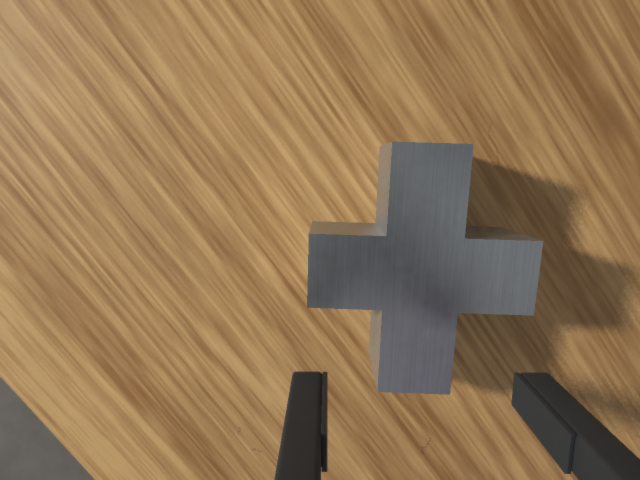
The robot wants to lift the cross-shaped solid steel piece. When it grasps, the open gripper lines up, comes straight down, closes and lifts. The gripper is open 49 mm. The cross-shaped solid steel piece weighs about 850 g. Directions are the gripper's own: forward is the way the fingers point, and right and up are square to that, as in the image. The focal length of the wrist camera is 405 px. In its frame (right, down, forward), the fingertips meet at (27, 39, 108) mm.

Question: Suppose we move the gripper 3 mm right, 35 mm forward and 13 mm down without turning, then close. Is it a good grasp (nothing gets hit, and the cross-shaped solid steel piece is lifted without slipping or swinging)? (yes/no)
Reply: no

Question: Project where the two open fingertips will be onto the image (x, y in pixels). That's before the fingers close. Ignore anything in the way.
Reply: (336, 369) and (474, 369)
